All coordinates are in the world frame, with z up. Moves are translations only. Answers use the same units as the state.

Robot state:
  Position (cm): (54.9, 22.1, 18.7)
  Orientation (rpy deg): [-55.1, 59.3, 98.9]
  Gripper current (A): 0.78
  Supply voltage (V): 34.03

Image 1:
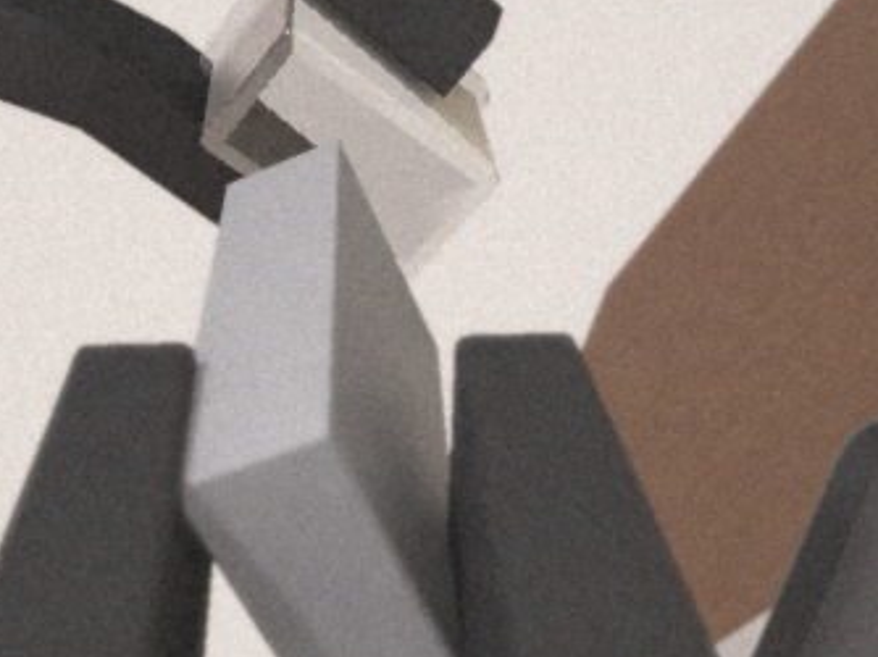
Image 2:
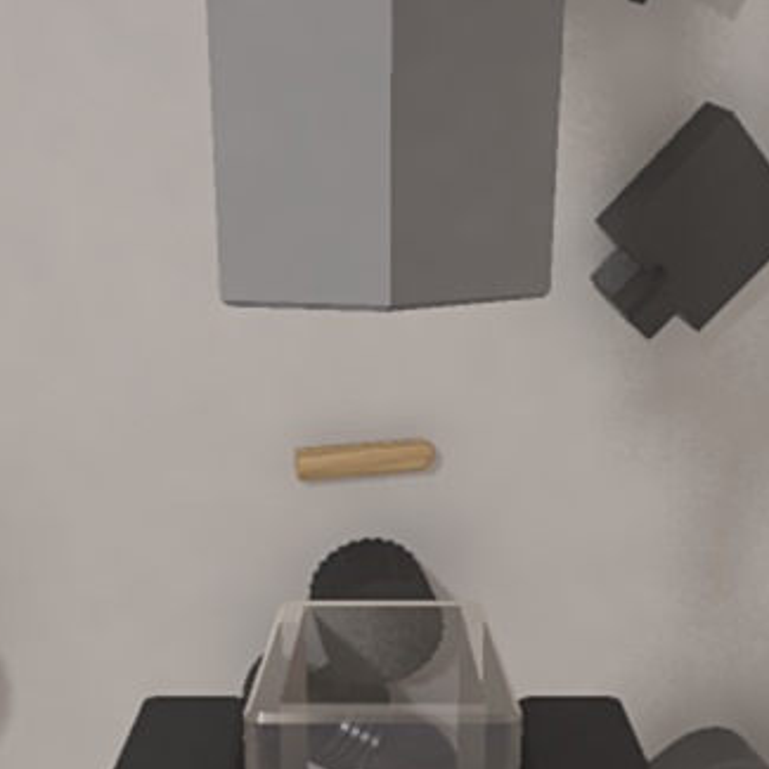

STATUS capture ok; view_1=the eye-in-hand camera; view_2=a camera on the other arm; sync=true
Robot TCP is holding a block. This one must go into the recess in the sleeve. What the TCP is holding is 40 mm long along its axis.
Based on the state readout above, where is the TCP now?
(54.9, 22.1, 18.7)
